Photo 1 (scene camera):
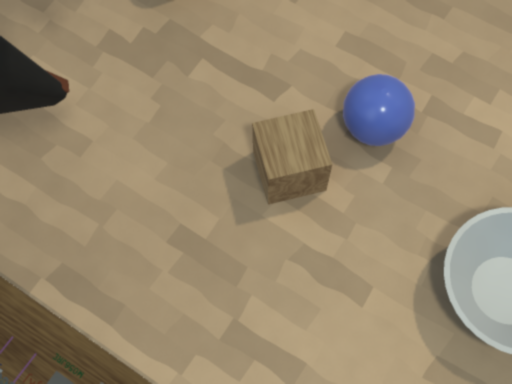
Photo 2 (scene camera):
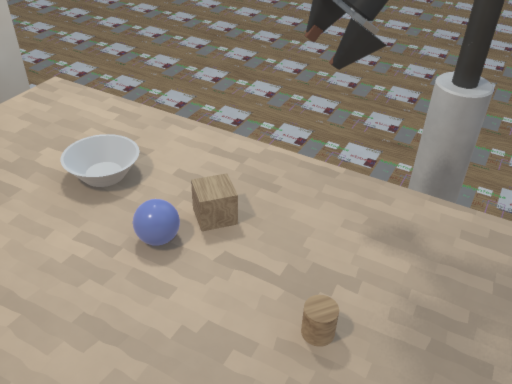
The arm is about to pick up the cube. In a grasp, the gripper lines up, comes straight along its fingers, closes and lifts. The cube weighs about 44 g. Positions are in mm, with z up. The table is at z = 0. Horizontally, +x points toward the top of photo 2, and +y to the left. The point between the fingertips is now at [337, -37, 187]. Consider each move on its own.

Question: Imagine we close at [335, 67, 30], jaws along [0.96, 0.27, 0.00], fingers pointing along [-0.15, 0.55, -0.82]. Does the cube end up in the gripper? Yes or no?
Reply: No

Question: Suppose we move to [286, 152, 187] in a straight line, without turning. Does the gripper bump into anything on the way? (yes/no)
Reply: no

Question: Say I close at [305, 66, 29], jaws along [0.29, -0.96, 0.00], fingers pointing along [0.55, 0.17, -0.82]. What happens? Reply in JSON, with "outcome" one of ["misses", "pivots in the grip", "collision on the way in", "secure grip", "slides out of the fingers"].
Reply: {"outcome": "secure grip"}

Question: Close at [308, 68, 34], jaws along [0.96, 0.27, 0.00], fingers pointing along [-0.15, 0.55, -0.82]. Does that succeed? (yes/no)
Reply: yes

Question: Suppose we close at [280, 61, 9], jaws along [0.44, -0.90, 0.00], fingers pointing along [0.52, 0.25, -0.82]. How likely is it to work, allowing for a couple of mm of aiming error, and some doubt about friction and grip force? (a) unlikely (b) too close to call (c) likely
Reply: a

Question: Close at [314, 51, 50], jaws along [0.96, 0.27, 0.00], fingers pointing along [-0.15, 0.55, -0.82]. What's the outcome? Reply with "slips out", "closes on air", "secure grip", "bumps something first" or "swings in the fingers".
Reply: closes on air

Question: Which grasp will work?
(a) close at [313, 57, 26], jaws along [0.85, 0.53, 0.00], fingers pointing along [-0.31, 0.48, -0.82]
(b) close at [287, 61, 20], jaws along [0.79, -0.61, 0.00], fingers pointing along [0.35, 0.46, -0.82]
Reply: (a)

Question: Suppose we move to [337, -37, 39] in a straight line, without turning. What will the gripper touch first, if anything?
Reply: Nothing

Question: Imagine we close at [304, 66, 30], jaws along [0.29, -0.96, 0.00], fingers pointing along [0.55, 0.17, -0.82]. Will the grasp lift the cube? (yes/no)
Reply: yes

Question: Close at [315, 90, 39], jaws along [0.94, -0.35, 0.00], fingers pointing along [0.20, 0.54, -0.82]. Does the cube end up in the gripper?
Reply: No.

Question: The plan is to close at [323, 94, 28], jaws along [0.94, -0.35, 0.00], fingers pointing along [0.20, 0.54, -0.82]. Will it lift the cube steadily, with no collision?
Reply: No.

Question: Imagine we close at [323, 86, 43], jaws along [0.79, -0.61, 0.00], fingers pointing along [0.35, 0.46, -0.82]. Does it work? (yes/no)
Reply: no

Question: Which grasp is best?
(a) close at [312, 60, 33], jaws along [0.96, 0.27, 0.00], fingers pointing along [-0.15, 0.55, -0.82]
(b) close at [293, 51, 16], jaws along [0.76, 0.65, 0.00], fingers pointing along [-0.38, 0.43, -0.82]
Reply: (a)
